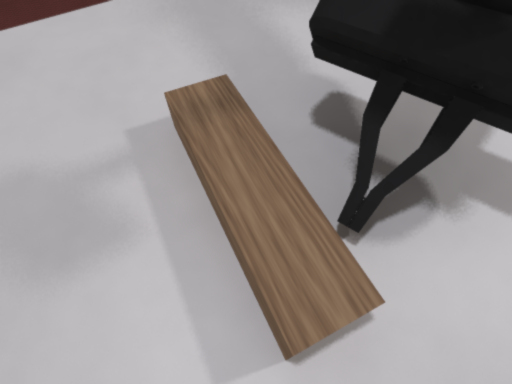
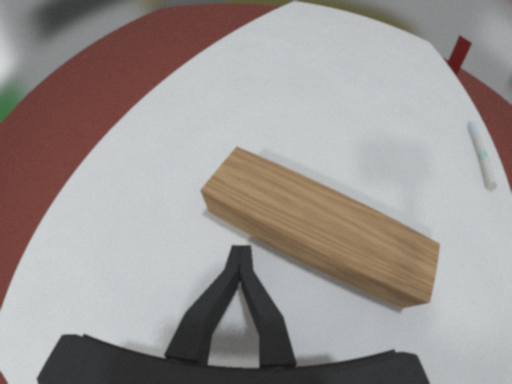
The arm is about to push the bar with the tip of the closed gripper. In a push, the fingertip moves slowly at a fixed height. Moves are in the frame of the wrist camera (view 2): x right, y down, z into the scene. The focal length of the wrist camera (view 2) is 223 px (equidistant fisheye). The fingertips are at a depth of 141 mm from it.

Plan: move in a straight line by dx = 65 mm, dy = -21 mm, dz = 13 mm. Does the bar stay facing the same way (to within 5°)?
No.

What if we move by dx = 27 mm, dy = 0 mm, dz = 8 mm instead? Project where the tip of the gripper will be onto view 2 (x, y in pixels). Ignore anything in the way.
[281, 250]
